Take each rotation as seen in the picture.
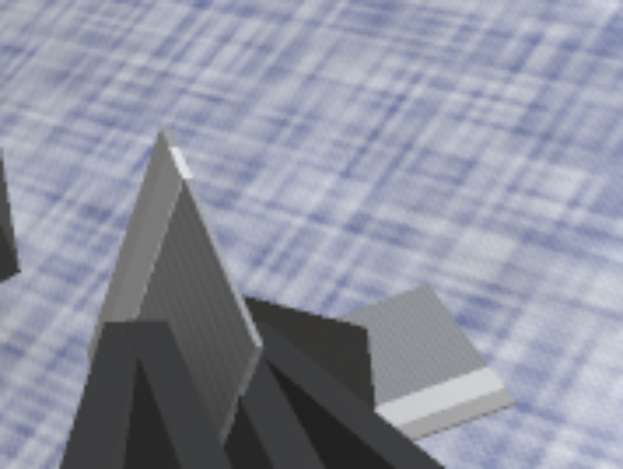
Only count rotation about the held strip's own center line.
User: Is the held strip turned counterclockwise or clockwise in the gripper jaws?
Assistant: clockwise
